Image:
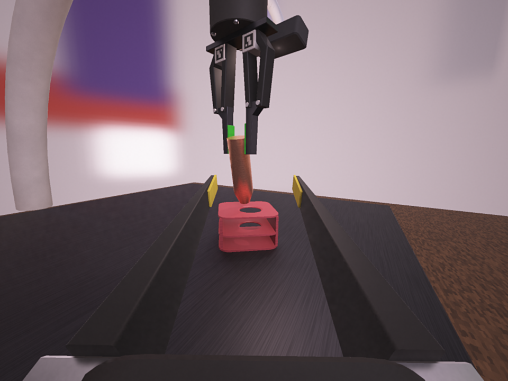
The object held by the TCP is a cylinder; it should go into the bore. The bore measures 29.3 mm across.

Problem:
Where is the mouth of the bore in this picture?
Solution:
(250, 209)
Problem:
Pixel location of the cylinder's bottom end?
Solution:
(244, 201)
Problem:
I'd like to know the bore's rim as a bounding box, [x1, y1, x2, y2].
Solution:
[239, 206, 261, 212]
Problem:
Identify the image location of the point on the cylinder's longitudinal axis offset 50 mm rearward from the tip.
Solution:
(240, 167)
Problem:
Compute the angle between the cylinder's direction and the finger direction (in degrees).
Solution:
14°
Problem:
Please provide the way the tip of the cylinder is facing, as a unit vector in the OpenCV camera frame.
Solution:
[0.08, 0.91, 0.40]
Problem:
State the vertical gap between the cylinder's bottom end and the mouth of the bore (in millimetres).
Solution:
7.4 mm
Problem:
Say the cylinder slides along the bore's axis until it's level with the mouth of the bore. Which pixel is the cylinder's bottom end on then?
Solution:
(244, 206)
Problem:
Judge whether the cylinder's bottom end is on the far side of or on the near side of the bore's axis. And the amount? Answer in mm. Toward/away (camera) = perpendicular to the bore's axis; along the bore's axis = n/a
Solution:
Unclear from this view: somewhere between 2.0 mm to the near side and 18.0 mm to the far side. I'd look again from closer, or from another side.
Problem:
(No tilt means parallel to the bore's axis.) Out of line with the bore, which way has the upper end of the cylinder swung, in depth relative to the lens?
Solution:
Toward the lens
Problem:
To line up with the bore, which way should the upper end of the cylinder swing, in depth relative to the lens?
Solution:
Away from the lens
